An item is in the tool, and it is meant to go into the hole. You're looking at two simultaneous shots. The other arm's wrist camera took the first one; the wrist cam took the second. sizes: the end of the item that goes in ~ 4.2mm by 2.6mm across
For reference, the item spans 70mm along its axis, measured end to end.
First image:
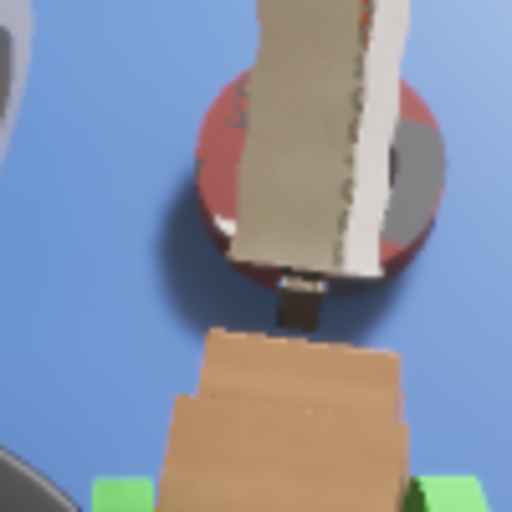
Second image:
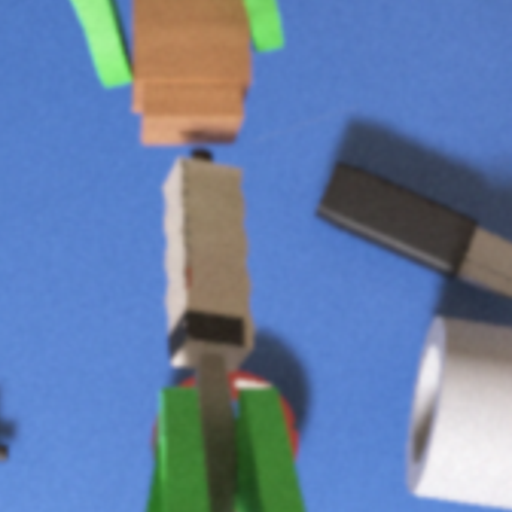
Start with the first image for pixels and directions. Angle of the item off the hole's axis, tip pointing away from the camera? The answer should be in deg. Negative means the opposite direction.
23
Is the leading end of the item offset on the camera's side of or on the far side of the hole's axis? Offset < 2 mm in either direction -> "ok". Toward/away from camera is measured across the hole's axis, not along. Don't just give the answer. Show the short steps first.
The first image: tip at (296, 329), hole at (310, 368)
The second image: tip at (201, 152), hole at (190, 133)
Let g be the gap along the axis, d the offset away from the first image's camera, and s the offset to the right in the first image
s ≈ -1.8 mm
In the first image it looks 3.3 mm out along the axis: 0.95 g - 0.31 d = 3.3
In the second image it looks 3.4 mm out along the axis: 0.96 g + 0.29 d + 0.02 s = 3.4
Solving: g = 3.5 mm, d = 0.2 mm
Answer: ok
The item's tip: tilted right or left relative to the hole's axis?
right
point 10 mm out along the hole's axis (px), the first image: (326, 266)
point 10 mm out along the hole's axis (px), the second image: (192, 188)
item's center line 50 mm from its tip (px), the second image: (213, 411)
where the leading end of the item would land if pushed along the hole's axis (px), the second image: (201, 133)
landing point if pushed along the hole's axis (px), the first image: (291, 366)
